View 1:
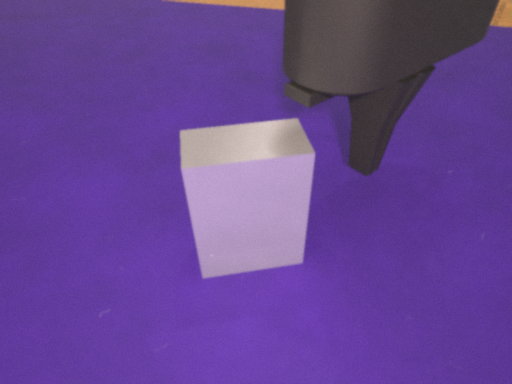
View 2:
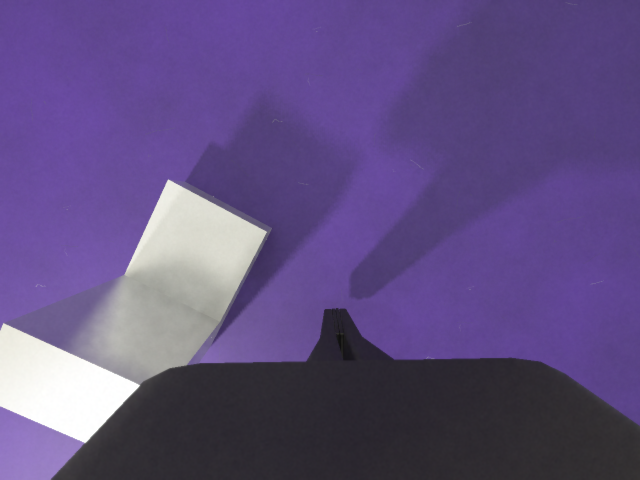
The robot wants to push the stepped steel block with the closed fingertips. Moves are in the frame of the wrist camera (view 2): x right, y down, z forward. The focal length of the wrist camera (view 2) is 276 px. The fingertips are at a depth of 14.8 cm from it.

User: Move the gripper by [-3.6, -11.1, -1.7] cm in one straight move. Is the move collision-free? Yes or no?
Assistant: Yes

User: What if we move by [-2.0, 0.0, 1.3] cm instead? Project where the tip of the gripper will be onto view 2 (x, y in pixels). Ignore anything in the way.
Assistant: [299, 314]

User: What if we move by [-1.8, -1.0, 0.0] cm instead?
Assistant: [301, 302]
